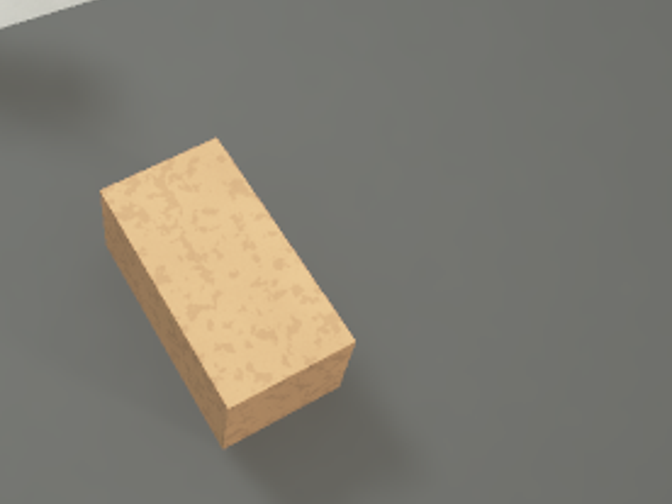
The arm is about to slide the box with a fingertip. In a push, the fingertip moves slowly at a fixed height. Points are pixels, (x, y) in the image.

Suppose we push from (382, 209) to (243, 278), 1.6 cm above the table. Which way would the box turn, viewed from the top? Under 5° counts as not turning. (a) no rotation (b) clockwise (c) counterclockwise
a
